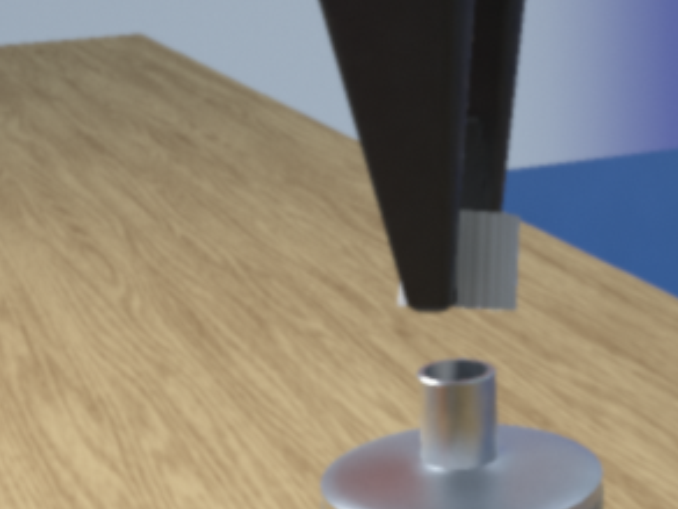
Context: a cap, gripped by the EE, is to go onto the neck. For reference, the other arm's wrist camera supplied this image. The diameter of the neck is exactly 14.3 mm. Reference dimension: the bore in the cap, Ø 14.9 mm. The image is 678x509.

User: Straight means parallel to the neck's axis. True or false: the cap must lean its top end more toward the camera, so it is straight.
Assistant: True
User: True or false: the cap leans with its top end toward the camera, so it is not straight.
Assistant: False
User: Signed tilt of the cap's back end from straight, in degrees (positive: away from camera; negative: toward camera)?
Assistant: +17°
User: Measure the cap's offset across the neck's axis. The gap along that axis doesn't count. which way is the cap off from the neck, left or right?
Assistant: right
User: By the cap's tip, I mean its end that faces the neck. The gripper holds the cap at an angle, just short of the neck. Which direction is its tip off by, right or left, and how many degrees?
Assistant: Left, 5 degrees
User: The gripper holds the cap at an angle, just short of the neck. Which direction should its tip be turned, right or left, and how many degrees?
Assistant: Right, 5 degrees
